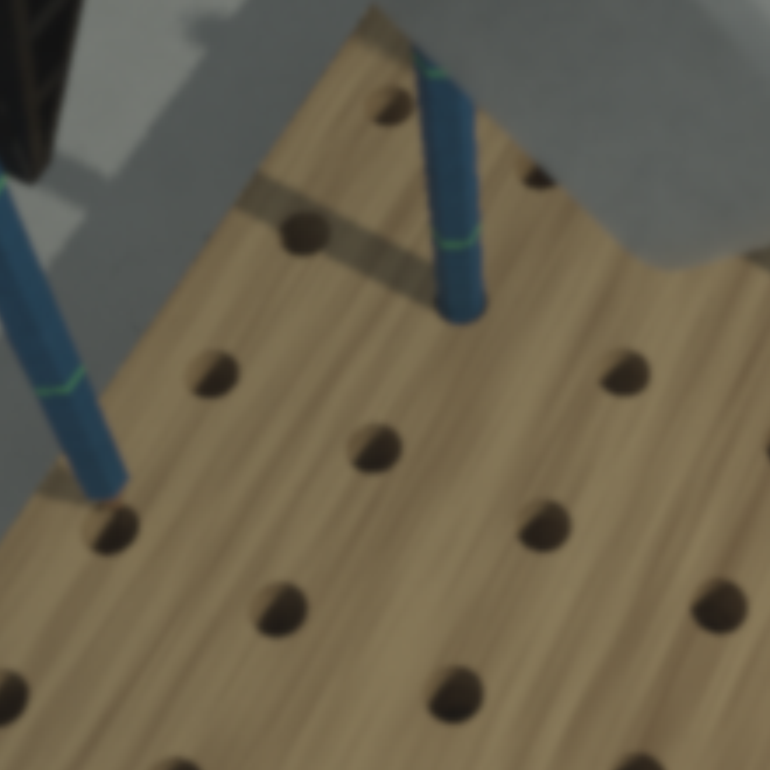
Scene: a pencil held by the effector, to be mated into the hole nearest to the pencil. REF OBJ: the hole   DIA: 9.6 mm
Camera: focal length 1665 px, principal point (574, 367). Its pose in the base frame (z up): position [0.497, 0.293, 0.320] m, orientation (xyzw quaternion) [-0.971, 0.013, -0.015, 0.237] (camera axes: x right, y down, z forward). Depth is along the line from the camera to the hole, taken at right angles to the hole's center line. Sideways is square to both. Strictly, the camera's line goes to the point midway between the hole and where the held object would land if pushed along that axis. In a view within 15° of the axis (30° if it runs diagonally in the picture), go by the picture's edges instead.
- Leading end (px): (118, 511)
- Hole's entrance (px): (110, 528)
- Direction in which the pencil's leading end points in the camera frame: [-0.06, 0.48, 0.87]
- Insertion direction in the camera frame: [-0.02, 0.46, 0.89]
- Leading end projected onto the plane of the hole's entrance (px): (120, 514)
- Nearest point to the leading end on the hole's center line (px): (108, 524)

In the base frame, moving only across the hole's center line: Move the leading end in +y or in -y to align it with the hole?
-y

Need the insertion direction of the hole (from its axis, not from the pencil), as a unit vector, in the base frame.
[0.00, 0.00, -1.00]

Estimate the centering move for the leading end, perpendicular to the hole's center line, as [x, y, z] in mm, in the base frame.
[-1.3, -2.4, 0.0]

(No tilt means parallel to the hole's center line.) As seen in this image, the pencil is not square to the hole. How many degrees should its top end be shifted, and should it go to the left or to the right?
2 degrees, to the left

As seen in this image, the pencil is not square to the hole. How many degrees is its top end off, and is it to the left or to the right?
2 degrees, to the right

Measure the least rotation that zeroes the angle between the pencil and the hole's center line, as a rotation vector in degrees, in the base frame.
[1, -2, 0]

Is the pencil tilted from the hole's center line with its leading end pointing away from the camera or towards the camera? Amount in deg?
0°
